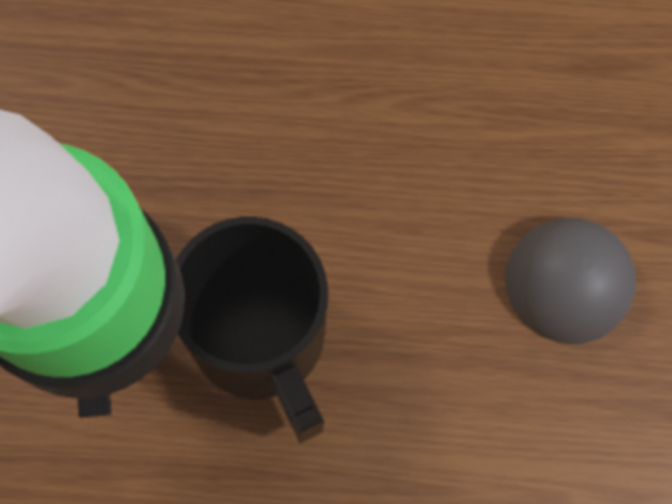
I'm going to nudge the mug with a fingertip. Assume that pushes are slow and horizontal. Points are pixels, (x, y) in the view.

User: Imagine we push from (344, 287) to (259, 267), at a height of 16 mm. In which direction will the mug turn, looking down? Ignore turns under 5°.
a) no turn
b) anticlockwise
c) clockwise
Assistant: b

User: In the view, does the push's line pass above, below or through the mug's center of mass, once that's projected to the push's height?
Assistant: Above it

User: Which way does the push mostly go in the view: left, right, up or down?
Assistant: left
